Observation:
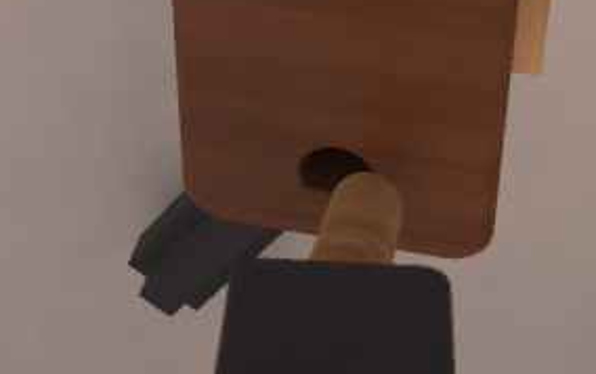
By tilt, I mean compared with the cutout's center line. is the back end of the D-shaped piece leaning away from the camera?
no
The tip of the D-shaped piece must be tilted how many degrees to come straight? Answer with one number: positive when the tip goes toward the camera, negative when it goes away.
+26°
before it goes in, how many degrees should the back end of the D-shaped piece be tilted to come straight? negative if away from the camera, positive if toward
-26°
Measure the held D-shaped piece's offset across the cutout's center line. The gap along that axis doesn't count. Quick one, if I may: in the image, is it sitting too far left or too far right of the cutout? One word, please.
right
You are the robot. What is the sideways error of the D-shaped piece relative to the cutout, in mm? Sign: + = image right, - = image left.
+4.6 mm
